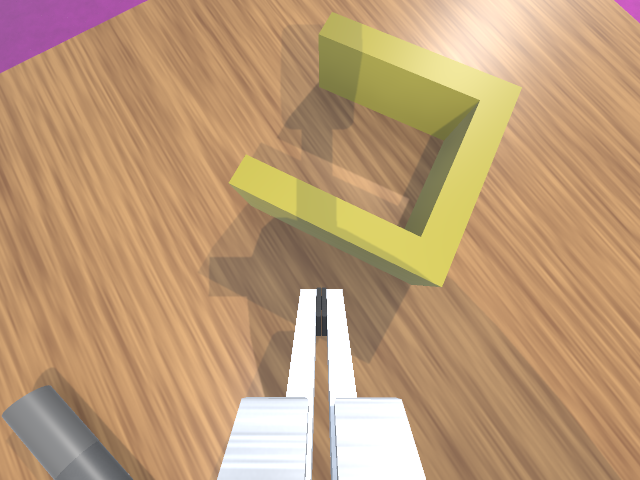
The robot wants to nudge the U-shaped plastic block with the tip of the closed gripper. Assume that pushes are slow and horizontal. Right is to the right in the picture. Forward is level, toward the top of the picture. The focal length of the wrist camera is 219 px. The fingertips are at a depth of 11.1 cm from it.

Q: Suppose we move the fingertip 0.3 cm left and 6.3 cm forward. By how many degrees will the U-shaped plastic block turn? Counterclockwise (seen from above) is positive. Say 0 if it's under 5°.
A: -18

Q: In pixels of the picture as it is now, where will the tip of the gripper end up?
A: (316, 180)

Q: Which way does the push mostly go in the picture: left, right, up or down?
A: up

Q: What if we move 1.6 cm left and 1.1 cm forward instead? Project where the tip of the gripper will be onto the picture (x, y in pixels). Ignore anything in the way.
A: (291, 274)

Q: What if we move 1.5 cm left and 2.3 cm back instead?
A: (289, 344)
